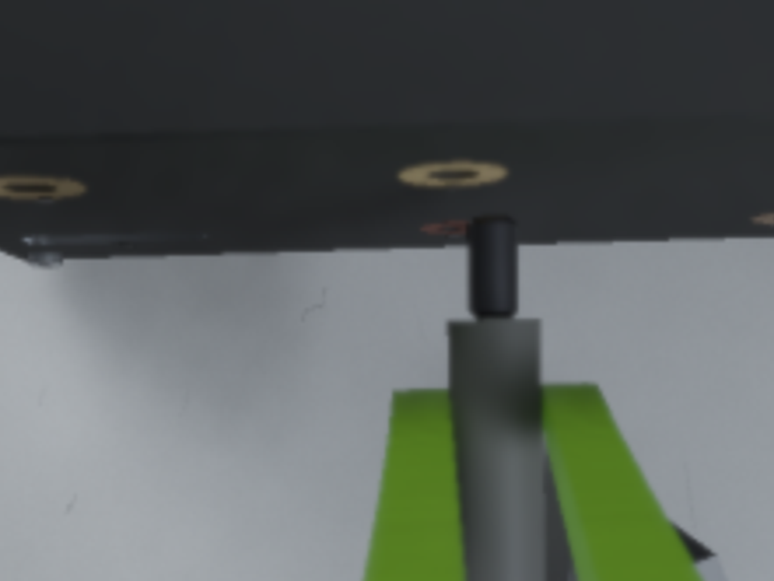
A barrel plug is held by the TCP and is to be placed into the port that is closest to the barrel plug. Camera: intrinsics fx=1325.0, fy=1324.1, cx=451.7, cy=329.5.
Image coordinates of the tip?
(491, 217)
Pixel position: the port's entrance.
(453, 174)
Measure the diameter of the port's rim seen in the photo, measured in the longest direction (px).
54
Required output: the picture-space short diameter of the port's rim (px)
11
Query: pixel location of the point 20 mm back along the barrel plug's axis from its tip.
(495, 402)
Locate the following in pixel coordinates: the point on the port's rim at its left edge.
(425, 175)
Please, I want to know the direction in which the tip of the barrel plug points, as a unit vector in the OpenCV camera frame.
[-0.02, -1.00, -0.01]
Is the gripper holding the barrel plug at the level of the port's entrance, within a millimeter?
No
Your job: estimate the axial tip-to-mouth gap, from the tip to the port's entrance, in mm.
4.4
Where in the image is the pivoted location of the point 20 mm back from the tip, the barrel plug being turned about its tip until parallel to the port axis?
(498, 402)
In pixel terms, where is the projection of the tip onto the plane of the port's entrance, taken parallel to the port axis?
(490, 176)
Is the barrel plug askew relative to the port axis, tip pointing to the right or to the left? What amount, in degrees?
1° right
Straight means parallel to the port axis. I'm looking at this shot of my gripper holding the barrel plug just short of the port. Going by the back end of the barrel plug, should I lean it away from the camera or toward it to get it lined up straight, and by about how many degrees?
Toward the camera, 5°
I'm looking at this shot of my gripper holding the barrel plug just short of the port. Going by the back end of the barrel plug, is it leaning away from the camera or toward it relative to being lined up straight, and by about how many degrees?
Away from the camera, 5°
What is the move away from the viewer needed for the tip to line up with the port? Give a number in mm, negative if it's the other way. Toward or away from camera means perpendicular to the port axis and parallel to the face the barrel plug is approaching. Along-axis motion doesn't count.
-1.9
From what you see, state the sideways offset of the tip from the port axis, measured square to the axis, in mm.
4.4
